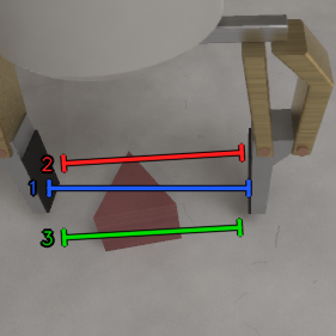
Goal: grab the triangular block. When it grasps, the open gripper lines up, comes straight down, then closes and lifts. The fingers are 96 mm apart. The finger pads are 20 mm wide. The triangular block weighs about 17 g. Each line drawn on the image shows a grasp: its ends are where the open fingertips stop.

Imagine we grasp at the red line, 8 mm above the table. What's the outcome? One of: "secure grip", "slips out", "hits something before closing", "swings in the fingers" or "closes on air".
closes on air
